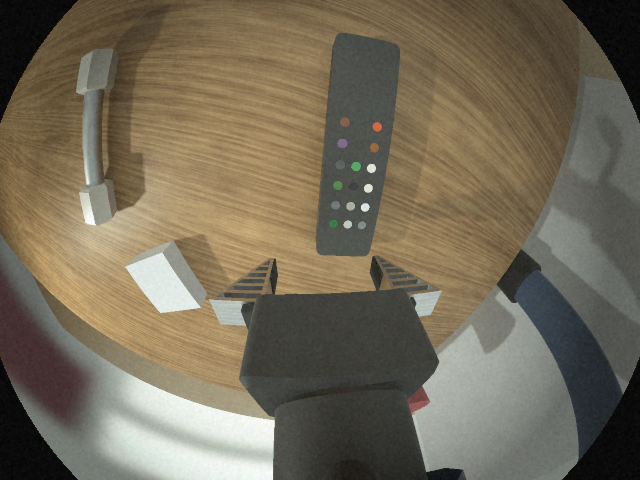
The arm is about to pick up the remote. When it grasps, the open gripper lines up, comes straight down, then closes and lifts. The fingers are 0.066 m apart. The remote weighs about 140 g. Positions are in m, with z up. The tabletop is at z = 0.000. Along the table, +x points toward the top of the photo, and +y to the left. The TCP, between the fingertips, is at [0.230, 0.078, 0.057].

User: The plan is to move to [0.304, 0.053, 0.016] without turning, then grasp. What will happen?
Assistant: It's held firmly, and lifts cleanly.

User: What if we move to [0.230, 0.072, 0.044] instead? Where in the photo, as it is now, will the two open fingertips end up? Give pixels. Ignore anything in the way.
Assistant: [287, 256] and [374, 254]

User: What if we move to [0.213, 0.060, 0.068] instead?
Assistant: [303, 294] and [394, 289]

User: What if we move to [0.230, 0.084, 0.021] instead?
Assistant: [275, 240] and [353, 239]

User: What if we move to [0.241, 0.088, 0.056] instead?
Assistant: [260, 252] and [358, 250]
